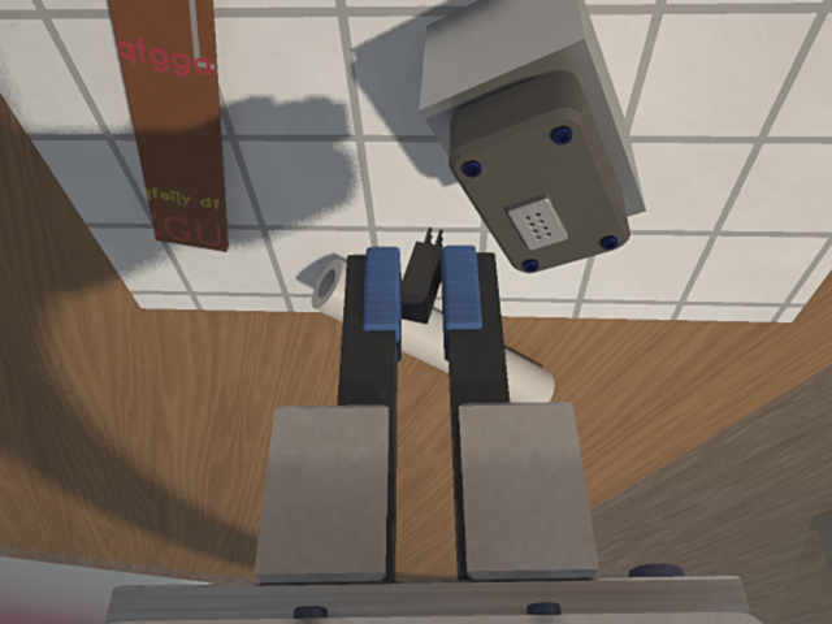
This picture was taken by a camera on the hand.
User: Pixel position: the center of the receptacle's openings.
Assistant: (538, 226)

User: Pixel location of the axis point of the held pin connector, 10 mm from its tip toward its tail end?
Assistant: (424, 273)

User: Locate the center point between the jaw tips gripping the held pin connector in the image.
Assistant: (421, 266)

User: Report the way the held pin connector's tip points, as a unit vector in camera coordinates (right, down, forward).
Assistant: [0.26, -0.79, 0.55]

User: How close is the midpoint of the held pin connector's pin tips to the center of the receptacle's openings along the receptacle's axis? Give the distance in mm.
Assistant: 10.9 mm

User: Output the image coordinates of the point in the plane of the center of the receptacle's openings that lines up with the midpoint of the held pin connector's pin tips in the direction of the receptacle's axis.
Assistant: (437, 207)

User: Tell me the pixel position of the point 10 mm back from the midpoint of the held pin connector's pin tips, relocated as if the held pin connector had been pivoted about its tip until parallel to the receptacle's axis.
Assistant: (434, 274)

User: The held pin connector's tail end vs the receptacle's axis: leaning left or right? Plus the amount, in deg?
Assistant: 12 degrees left

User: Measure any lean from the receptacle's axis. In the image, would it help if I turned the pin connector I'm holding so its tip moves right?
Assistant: No

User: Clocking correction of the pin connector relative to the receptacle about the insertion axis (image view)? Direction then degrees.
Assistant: CCW 28 deg

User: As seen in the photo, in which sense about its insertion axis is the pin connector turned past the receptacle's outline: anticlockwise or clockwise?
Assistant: clockwise

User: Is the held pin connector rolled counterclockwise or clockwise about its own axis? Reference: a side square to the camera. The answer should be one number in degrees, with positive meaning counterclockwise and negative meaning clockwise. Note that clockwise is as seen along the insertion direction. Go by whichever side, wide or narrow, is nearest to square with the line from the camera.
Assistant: 12

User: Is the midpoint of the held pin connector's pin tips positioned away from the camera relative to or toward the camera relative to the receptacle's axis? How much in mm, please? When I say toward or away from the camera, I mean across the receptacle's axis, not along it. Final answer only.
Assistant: 7.6 mm toward

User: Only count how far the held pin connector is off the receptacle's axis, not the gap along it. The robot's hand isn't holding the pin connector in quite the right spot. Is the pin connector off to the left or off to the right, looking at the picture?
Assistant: It's off to the left.

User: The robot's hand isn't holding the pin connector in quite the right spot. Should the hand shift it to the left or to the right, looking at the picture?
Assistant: It should shift it to the right.

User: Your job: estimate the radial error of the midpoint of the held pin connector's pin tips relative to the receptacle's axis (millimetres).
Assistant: 25.5
